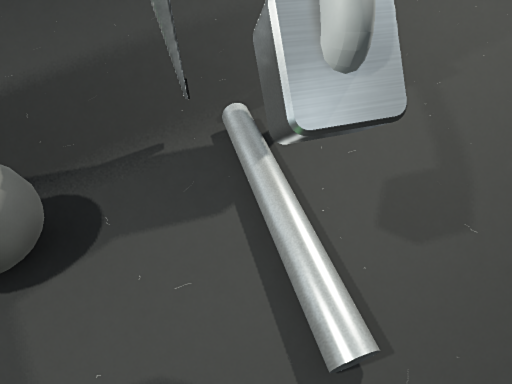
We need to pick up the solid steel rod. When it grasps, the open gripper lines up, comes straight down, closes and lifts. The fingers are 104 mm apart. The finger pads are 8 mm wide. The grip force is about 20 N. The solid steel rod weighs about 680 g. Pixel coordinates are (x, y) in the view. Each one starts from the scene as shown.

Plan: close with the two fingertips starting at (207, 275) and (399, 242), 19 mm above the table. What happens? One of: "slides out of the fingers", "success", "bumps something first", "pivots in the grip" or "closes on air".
slides out of the fingers

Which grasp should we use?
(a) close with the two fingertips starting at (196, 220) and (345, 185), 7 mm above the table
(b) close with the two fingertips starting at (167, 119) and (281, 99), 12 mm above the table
(a)

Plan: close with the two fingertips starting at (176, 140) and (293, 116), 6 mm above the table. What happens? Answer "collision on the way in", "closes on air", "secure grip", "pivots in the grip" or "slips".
pivots in the grip
